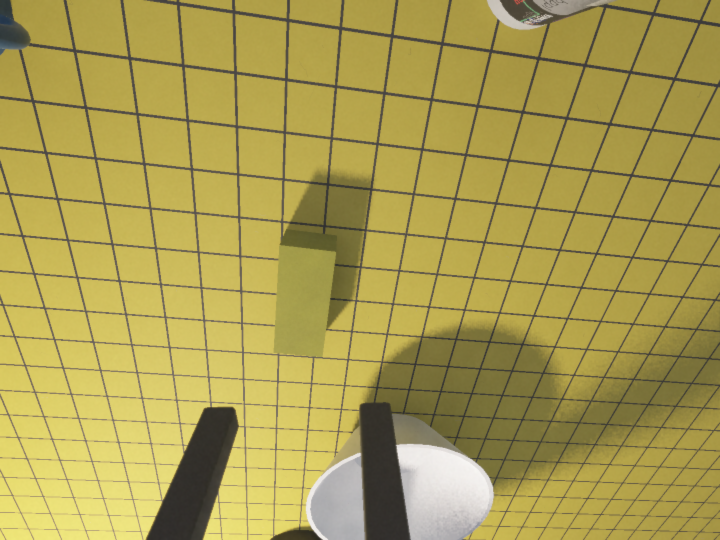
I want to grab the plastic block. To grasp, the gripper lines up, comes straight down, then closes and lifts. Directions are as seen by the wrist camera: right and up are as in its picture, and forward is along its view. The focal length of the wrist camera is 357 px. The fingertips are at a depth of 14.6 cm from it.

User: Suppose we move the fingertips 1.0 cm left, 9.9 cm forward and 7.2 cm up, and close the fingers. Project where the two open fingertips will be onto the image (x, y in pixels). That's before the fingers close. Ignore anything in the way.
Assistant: [273, 250] and [344, 249]

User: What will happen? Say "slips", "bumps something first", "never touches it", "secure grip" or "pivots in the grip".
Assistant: secure grip

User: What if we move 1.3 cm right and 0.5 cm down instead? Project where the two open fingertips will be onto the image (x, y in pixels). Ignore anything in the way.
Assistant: [270, 426] and [390, 423]

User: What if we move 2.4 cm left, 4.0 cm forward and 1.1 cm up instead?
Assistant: [217, 363] and [312, 361]

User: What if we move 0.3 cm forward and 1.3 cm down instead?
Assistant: [241, 442] and [359, 438]

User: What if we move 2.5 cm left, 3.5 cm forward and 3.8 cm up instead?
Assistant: [212, 310] and [310, 309]
